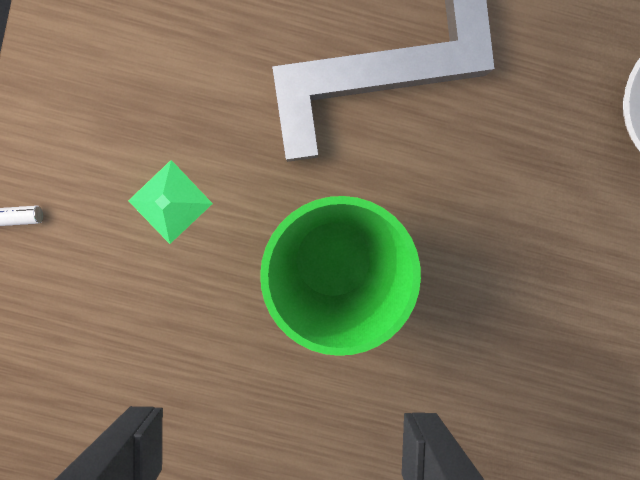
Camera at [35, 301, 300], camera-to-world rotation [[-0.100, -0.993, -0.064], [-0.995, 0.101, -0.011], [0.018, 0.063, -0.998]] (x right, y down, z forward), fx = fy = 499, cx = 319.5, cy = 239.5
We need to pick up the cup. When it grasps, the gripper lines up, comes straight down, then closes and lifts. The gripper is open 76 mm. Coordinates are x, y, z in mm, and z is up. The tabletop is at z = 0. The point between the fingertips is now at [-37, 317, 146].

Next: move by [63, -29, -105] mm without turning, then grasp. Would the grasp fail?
No

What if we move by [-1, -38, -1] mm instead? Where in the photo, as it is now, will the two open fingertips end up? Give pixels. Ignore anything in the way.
[282, 428] and [518, 433]
